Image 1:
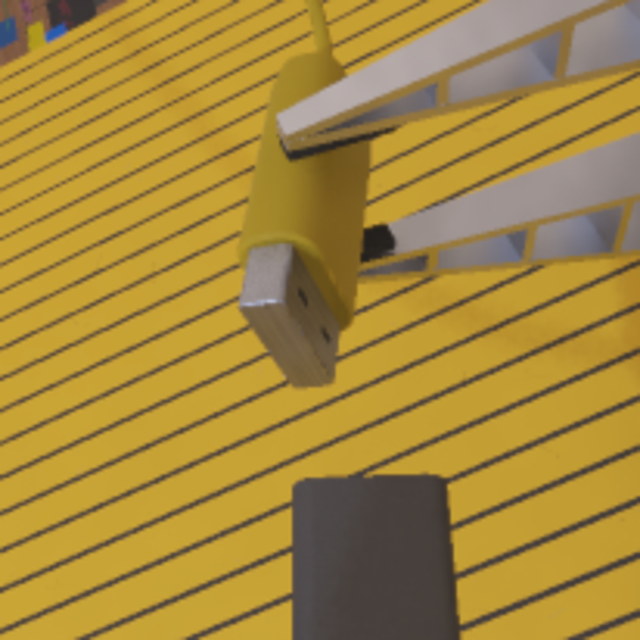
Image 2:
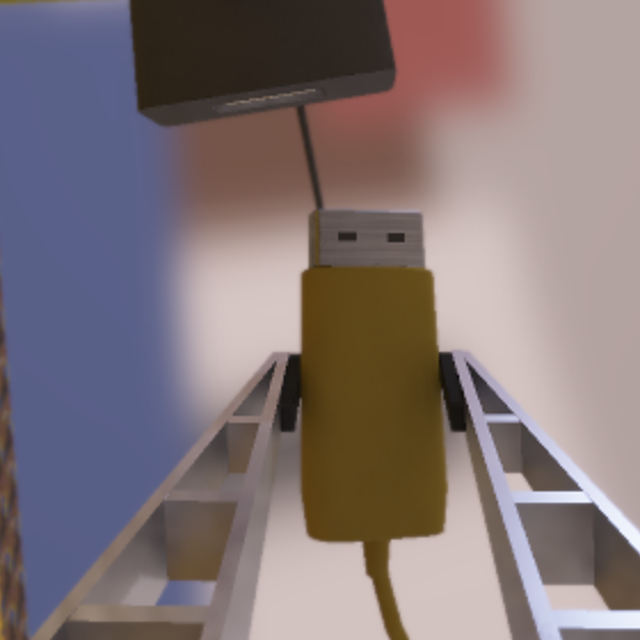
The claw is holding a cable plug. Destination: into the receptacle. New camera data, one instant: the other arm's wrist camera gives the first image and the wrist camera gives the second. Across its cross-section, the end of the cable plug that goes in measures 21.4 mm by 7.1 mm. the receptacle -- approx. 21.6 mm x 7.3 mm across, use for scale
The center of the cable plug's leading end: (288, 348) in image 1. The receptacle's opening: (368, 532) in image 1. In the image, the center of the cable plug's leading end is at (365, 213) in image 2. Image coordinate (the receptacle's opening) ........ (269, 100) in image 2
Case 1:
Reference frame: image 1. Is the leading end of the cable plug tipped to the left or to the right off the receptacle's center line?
Left
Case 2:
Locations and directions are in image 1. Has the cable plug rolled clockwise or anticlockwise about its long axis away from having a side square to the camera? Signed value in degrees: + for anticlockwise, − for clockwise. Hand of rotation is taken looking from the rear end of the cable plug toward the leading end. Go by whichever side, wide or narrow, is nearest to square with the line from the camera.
-26.9
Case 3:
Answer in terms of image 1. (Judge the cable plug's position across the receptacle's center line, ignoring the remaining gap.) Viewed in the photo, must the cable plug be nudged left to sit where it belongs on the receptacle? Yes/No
No
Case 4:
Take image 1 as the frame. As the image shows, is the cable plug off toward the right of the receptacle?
No
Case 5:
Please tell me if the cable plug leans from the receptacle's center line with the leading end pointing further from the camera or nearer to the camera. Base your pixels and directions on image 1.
Nearer
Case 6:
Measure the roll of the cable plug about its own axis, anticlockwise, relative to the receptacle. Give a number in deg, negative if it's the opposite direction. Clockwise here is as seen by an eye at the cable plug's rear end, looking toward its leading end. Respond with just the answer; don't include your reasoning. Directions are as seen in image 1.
-17.4
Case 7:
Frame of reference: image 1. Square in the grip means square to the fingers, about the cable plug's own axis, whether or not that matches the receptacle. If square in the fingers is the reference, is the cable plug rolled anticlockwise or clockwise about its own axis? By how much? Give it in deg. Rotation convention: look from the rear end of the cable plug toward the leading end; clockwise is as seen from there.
17.4 degrees clockwise
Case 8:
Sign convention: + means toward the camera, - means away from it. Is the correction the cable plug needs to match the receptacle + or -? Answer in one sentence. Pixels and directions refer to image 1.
The correction is -.
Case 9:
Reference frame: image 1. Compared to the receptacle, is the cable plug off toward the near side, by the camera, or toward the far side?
Toward the near side, 14 mm.
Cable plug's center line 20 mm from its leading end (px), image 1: (304, 242)
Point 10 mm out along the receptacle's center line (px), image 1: (365, 465)
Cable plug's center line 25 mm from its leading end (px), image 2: (369, 353)
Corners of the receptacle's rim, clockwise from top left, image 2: (209, 106), (325, 87), (327, 95), (217, 113)
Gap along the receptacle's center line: 23 mm
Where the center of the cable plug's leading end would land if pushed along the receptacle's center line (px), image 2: (346, 99)
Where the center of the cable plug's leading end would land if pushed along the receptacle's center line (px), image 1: (287, 502)
